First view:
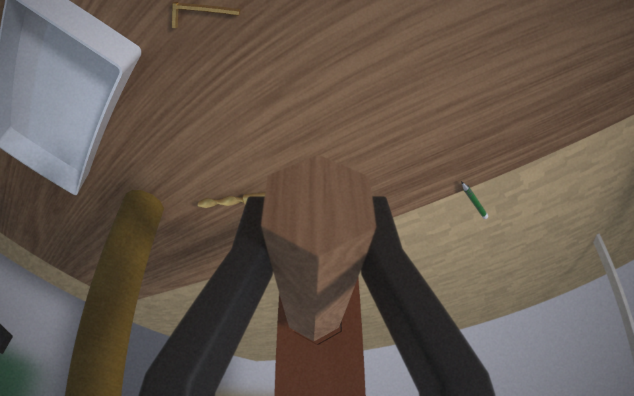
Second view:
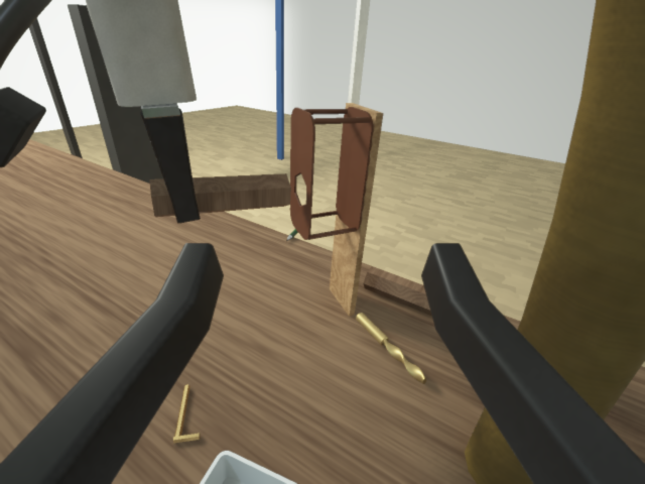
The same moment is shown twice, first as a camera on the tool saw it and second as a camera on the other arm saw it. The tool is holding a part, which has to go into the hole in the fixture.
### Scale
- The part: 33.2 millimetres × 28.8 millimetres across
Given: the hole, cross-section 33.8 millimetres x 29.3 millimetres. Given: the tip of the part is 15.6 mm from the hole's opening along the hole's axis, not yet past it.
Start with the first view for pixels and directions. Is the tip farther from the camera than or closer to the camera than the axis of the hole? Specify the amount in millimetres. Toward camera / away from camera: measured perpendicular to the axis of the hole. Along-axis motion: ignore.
2.1 mm closer
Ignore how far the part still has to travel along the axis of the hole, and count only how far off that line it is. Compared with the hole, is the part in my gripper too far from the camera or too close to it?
It's too close to the camera.
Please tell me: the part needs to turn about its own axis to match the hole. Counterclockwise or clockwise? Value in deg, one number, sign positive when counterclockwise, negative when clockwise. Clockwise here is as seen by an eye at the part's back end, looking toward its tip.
0
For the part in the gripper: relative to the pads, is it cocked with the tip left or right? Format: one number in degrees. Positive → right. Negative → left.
-1
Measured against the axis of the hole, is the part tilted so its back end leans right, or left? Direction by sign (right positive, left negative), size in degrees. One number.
1
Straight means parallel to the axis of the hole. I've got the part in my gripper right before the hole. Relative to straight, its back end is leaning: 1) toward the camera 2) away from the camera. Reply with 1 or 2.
1
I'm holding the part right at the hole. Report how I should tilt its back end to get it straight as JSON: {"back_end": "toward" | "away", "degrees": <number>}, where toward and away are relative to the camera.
{"back_end": "away", "degrees": 2}
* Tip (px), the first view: [314, 314]
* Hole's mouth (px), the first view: [317, 318]
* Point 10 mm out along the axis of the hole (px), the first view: [317, 313]
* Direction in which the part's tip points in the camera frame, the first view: [-0.02, 0.61, 0.80]
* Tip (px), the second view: [285, 190]
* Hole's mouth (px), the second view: [300, 189]
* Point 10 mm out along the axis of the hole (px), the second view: [290, 191]
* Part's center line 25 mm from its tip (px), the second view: [260, 192]
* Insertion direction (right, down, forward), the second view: [0.91, -0.17, 0.39]
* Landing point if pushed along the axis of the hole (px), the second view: [300, 188]
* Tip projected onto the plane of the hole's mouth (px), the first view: [314, 321]
